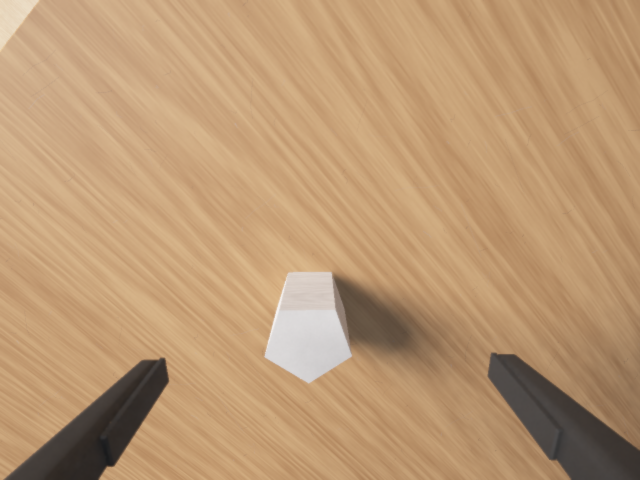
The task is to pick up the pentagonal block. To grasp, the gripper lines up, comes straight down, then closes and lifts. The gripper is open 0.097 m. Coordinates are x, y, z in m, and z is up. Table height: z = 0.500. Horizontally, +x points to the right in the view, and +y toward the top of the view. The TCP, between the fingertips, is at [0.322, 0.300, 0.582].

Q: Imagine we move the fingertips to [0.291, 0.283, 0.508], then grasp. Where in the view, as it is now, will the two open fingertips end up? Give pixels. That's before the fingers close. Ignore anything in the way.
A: [177, 305] and [356, 302]

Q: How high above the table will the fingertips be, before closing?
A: 0.008 m

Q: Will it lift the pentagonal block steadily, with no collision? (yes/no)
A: yes

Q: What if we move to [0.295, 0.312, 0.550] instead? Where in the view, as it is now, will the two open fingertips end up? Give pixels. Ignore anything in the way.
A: [131, 288] and [380, 284]

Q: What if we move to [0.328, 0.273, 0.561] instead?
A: [217, 392] and [465, 388]

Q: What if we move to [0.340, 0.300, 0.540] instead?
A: [255, 303] and [480, 300]

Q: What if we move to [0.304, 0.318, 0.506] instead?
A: [195, 242] and [383, 239]

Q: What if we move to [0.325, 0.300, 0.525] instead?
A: [228, 289] and [432, 285]

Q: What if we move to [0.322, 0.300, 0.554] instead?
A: [201, 321] and [451, 317]

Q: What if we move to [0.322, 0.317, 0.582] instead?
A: [160, 319] and [497, 314]
